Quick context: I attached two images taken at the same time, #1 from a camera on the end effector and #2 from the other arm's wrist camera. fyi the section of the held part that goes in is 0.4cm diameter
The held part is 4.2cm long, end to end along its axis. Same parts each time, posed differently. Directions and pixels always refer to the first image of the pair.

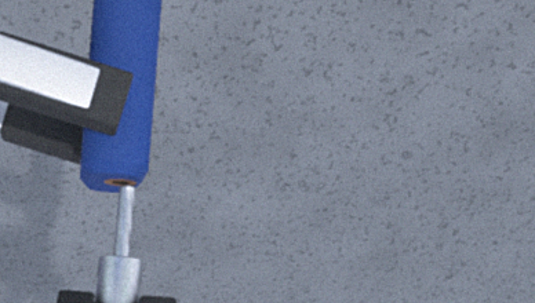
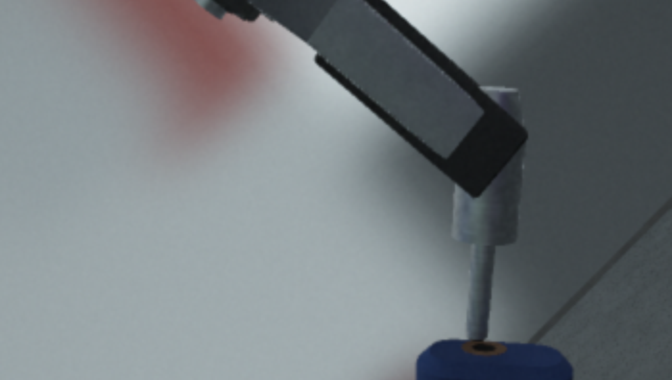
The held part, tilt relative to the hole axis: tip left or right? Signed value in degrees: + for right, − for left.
1
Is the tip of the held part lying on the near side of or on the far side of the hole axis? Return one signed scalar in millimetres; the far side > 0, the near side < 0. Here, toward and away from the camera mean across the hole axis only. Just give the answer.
-1.3
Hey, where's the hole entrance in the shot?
[120, 182]
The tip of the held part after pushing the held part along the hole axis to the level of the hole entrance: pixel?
[128, 181]
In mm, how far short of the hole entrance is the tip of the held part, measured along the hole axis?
0.9 mm

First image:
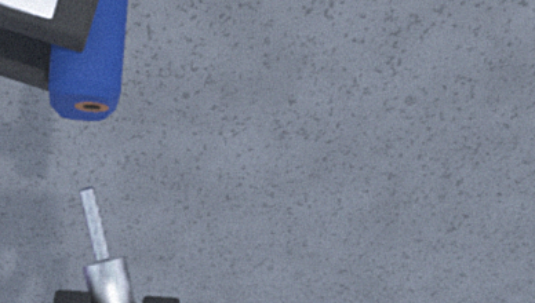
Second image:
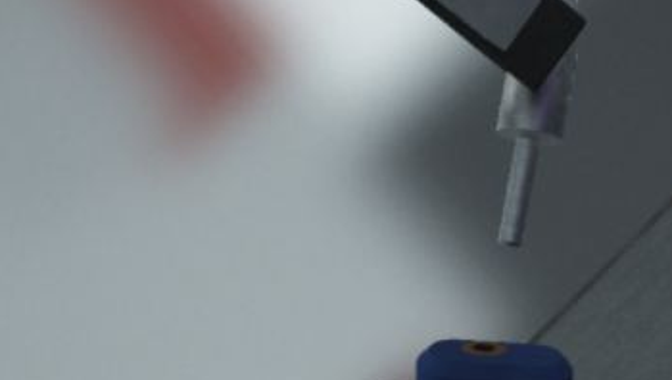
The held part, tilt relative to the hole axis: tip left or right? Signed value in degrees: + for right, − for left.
-18
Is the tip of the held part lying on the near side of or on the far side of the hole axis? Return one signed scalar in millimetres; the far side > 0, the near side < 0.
3.2
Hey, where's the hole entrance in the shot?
[91, 107]
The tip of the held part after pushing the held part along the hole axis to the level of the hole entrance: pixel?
[91, 110]
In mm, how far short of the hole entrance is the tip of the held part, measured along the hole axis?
18.0 mm
